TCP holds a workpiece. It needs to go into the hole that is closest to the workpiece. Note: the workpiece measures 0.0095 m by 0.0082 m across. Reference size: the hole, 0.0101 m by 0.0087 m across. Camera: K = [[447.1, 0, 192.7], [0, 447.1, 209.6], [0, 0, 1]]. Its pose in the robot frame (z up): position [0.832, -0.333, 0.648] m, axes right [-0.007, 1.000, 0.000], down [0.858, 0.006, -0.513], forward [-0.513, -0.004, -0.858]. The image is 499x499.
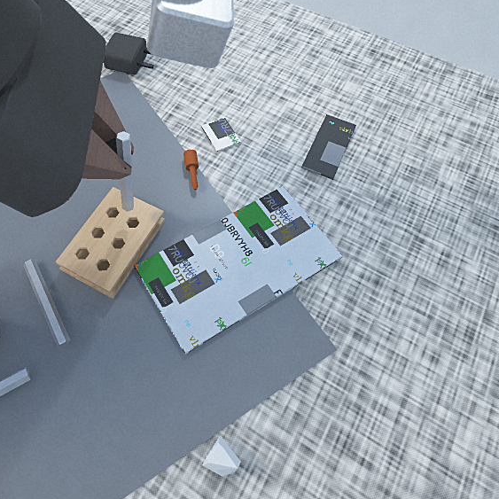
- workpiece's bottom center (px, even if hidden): (128, 207)
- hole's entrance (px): (133, 222)
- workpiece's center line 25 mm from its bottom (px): (126, 184)
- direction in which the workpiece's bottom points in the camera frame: [-0.07, 0.61, 0.79]
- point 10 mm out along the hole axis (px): (131, 215)
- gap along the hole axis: 16.2 mm
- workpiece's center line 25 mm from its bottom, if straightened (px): (123, 188)
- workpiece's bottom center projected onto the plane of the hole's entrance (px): (130, 218)
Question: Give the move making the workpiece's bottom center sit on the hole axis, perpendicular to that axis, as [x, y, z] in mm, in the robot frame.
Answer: [3.6, 2.0, 0.0]
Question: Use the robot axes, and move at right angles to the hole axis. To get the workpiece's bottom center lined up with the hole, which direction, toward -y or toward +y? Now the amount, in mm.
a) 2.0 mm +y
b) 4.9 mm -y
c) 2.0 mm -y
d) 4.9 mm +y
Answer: a
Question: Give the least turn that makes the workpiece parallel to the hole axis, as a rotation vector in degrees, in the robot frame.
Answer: [4, 7, 0]
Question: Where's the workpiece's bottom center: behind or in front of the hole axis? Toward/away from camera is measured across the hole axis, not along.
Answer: behind
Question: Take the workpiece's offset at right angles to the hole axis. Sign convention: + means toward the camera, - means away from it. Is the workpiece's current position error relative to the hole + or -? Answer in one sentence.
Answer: The error is -.
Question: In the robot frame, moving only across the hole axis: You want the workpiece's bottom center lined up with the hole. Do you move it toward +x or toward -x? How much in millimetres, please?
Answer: +x, 3.6 mm
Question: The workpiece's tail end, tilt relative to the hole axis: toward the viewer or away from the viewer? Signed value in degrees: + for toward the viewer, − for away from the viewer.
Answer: -6
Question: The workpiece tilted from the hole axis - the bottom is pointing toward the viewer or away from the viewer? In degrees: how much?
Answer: toward, 6°
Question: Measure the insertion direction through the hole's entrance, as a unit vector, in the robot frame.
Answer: [0.00, 0.00, -1.00]
